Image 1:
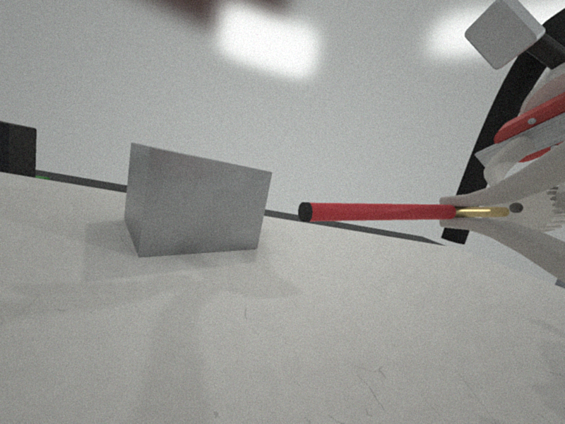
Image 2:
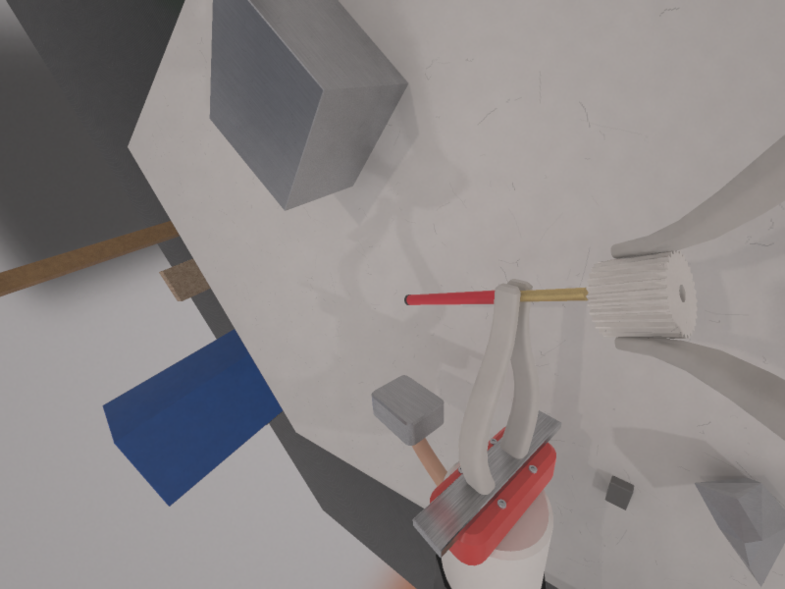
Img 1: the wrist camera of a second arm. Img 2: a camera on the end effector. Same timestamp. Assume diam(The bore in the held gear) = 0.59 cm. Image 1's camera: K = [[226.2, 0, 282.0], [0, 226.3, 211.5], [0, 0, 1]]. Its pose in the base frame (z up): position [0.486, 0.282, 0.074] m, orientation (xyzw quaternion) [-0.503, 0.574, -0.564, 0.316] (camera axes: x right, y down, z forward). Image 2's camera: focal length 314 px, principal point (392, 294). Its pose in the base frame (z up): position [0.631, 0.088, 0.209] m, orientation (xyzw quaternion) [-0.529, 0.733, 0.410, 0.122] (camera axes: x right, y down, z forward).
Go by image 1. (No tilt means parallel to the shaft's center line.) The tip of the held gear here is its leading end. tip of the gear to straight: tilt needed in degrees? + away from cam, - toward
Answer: +4°
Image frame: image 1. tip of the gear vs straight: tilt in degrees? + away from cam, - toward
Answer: -4°
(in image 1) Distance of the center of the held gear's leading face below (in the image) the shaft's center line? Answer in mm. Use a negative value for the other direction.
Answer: -2.3
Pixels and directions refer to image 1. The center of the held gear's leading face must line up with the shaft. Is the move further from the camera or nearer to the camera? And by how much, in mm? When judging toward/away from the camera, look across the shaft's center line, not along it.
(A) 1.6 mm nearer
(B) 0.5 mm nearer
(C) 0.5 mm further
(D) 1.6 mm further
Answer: D
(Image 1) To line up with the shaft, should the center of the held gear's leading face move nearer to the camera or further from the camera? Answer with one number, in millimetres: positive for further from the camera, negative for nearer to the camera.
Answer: 1.6
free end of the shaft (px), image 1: (503, 211)
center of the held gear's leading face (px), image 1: (516, 207)
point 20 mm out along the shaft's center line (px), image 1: (526, 211)
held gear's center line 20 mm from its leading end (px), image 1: (535, 207)
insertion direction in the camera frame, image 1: [-0.95, 0.00, -0.30]
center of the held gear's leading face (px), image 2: (605, 299)
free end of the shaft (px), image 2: (586, 294)
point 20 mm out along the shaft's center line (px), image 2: (646, 292)
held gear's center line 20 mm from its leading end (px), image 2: (671, 294)
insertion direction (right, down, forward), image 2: [-0.58, 0.04, 0.81]
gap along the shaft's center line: 7.5 mm
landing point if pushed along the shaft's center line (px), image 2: (584, 299)
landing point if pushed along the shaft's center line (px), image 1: (507, 207)
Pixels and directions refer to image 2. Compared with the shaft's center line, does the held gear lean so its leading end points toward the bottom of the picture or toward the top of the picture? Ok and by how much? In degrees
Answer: down, 3 degrees
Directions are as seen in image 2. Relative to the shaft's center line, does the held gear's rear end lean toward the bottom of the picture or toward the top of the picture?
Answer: up
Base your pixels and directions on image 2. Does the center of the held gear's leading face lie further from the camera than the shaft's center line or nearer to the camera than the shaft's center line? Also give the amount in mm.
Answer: nearer, 1.7 mm
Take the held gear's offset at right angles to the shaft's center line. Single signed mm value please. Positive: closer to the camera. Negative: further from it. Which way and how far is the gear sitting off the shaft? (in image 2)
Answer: 1.7
